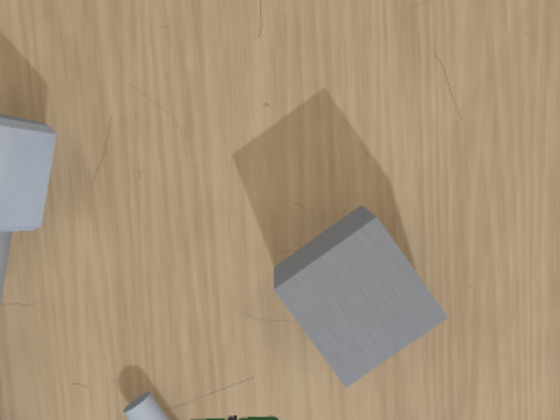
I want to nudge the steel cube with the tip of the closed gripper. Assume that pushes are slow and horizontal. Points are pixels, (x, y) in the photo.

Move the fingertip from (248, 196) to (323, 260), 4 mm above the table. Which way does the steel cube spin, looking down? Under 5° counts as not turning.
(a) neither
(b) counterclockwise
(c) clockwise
a
